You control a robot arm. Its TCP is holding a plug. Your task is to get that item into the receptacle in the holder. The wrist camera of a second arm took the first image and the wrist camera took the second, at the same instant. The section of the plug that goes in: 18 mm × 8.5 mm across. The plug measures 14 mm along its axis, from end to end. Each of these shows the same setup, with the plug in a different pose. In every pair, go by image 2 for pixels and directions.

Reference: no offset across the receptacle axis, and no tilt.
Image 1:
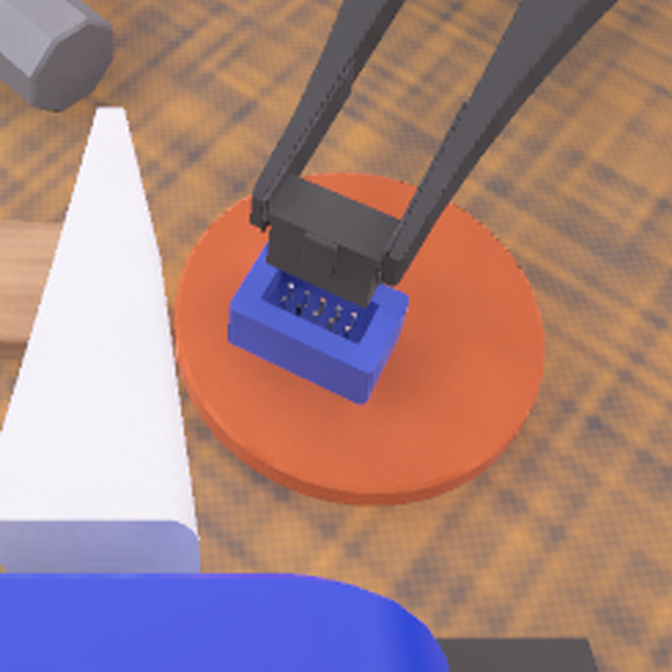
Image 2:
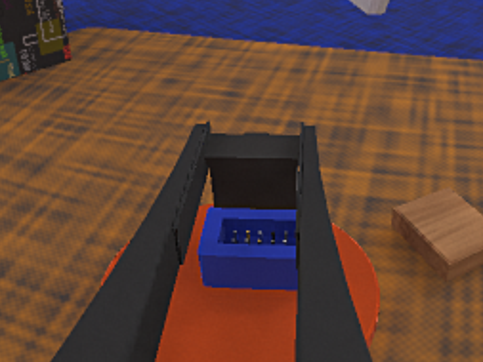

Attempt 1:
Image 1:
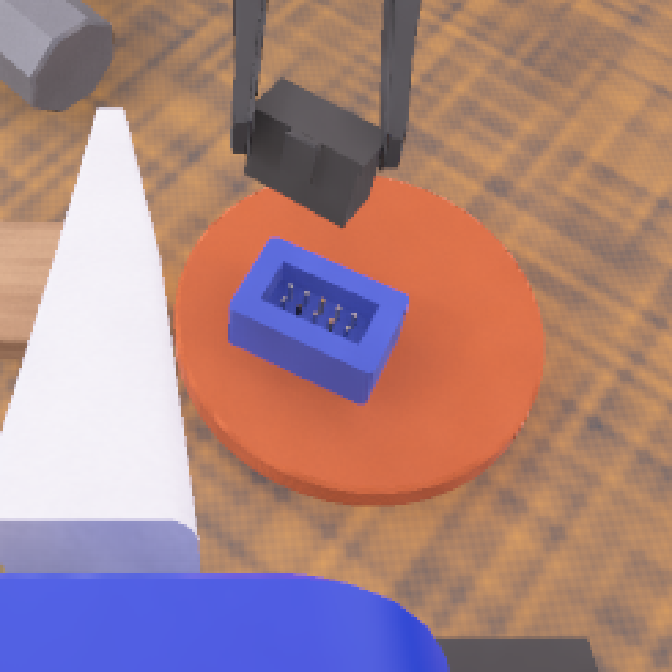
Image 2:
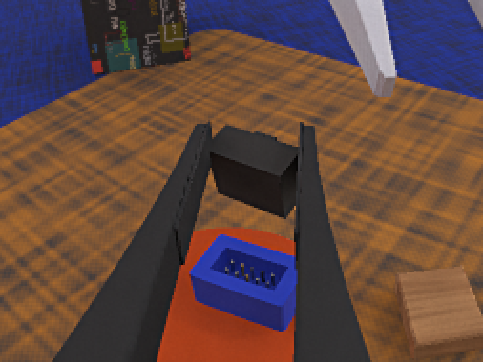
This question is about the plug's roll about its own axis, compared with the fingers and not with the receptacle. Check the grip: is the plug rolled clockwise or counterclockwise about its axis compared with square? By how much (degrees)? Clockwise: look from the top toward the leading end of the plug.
clockwise, 28 degrees
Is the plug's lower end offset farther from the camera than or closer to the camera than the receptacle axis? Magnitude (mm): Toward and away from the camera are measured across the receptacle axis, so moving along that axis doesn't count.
closer, 3.3 mm
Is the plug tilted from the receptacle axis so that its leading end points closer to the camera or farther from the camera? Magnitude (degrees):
farther, 7 degrees
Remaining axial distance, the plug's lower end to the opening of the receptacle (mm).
27.7 mm

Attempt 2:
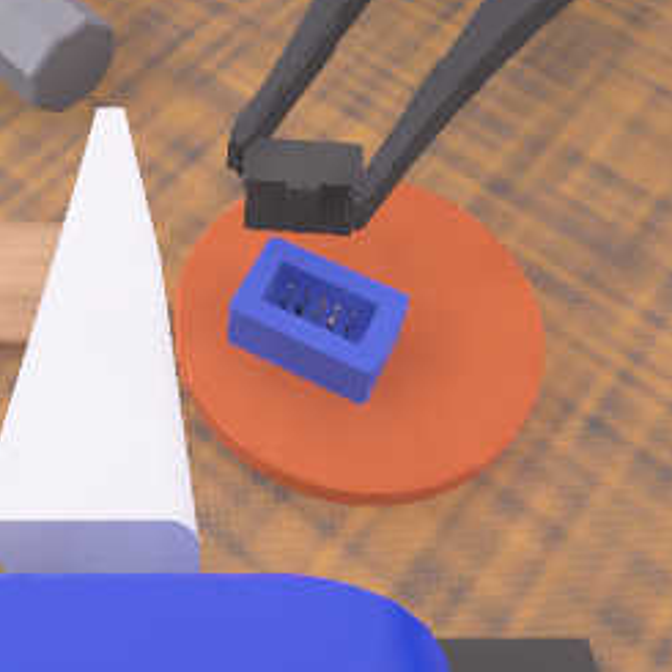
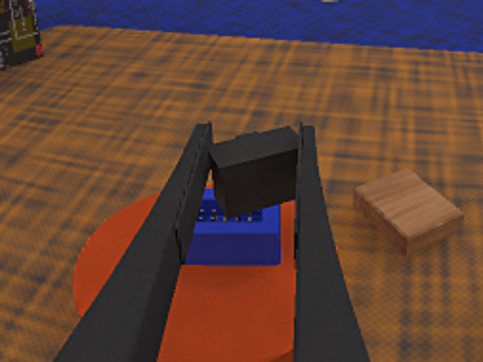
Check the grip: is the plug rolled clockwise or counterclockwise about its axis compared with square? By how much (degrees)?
counterclockwise, 27 degrees
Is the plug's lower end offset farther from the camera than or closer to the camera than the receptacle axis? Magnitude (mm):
closer, 8.8 mm
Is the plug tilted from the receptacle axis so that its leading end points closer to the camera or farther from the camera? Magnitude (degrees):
0 degrees
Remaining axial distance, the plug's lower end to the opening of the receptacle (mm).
10.1 mm
